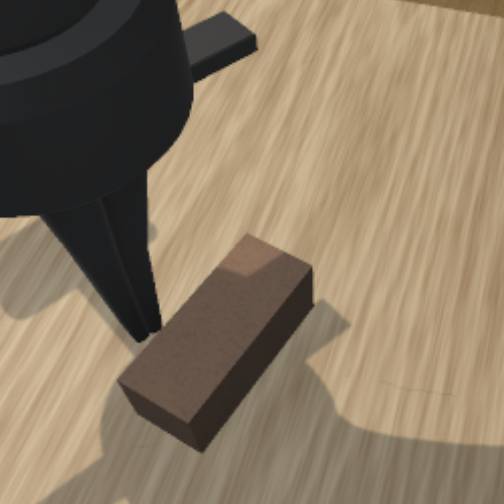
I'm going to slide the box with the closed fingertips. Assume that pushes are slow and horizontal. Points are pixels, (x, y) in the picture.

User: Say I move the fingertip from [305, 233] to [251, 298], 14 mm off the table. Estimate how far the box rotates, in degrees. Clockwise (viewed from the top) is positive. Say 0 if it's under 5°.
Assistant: 0
